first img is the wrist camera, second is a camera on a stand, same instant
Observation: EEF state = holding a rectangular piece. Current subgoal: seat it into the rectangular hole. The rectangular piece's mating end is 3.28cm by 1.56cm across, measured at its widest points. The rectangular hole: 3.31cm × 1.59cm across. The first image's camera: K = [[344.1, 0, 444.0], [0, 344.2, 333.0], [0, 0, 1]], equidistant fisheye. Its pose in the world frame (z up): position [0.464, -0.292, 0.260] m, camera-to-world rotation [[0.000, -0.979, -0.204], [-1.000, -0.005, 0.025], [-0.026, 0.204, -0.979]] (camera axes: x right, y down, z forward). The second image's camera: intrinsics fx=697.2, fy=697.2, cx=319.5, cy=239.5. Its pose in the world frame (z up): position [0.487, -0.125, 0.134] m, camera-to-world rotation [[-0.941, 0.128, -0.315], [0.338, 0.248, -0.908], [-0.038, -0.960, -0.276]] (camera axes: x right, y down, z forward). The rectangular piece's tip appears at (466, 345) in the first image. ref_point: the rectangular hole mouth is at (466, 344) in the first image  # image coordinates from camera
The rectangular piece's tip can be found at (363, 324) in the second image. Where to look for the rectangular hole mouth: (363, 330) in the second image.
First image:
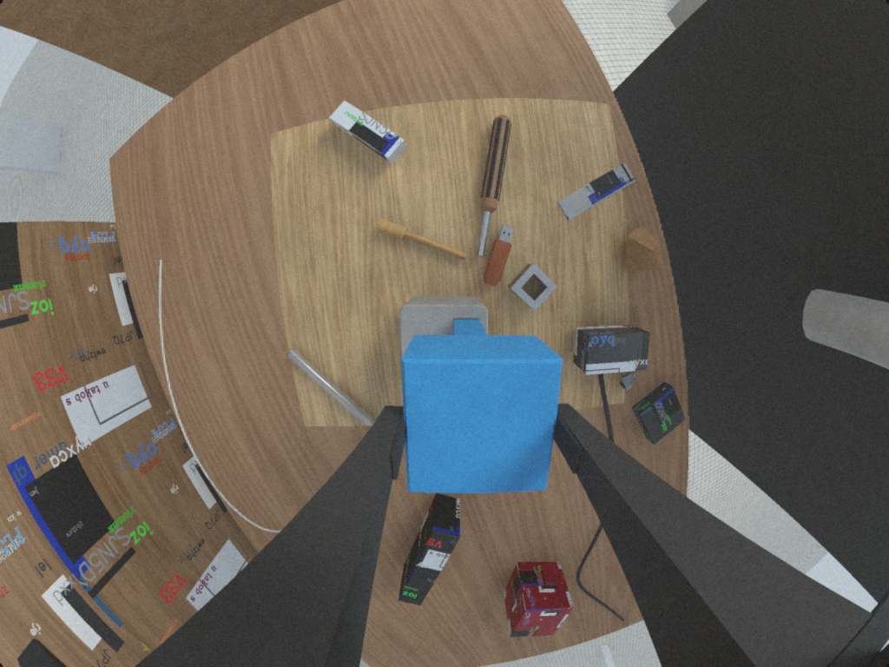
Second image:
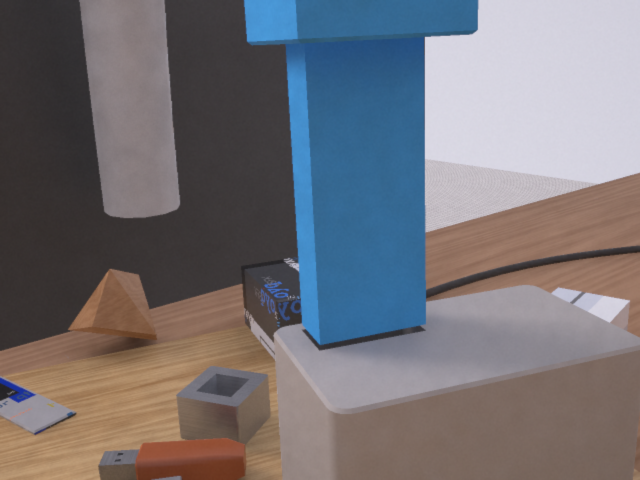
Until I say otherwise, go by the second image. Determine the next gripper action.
It's lined up and straight, so guide it straight in.
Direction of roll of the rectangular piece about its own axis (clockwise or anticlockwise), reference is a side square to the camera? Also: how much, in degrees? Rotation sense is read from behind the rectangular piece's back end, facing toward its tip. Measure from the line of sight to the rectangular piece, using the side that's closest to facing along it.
anticlockwise, 22°
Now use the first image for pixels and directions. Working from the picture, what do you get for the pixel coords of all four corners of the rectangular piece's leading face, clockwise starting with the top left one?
(453, 319), (479, 319), (478, 370), (453, 370)
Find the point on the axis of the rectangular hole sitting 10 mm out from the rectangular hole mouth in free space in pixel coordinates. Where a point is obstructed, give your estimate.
(466, 348)
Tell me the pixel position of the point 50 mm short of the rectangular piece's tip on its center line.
(470, 369)
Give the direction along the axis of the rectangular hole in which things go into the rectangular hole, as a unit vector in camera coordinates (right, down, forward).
[0.03, -0.20, 0.98]
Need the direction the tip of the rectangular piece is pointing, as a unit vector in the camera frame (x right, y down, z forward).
[0.02, -0.19, 0.98]
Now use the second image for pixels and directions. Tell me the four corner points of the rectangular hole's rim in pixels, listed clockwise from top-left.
(301, 329), (402, 311), (426, 330), (319, 350)
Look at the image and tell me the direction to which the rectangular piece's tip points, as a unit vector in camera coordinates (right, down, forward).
[0.05, 0.96, 0.28]
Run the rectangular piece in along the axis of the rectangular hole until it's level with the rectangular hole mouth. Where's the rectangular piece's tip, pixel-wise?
(363, 330)
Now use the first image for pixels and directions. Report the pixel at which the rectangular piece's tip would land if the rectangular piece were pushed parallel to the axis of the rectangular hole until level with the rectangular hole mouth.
(466, 344)
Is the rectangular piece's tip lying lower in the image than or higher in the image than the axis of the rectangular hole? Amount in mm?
lower, 0.1 mm
